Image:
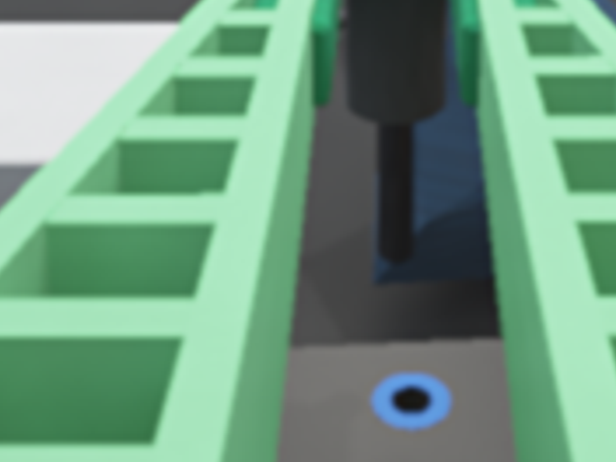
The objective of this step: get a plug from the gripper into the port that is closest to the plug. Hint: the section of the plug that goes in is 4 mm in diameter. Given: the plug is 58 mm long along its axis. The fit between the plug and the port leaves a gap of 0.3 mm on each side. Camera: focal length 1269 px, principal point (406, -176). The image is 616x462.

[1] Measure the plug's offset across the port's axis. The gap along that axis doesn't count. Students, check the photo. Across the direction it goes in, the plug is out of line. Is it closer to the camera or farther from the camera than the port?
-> Farther
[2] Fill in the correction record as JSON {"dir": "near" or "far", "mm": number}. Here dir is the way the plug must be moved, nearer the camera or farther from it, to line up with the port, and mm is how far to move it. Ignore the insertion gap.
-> {"dir": "near", "mm": 3.4}
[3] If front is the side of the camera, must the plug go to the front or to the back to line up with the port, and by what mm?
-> To the front, 3.4 mm.
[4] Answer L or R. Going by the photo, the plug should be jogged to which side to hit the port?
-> R
